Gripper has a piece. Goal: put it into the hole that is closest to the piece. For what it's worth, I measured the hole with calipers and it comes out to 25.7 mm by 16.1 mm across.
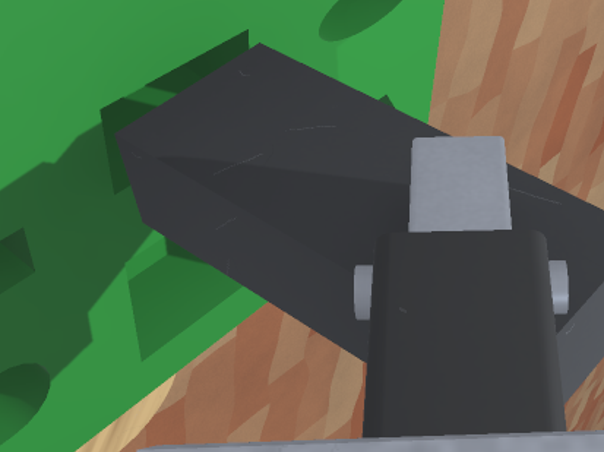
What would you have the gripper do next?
Tilt the piece's back end 5° down in the image and 6° away from the camera, pivoting on its tip. Roll it 3° clockwise, as seen from its back end. Move the piece 0.7 mm up in the image and 1.0 mm away from the camera. Then slide it straight in.
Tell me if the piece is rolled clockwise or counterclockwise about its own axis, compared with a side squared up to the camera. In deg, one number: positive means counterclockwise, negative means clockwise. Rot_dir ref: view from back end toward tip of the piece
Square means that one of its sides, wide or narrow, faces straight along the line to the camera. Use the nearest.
-36
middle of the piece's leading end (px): (202, 131)
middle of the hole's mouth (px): (182, 110)
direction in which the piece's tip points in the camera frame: [-0.81, -0.41, 0.41]
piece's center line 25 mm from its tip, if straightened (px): (333, 225)
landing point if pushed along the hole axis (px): (175, 112)
